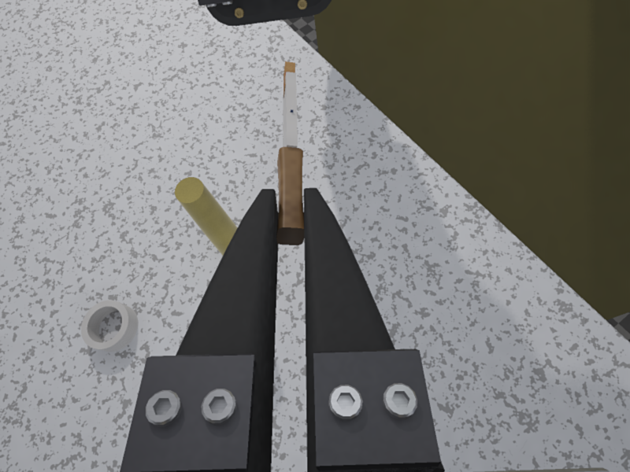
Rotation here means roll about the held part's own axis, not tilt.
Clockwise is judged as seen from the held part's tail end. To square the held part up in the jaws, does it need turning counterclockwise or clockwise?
counterclockwise
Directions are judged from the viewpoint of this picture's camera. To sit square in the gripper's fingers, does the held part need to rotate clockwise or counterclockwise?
counterclockwise
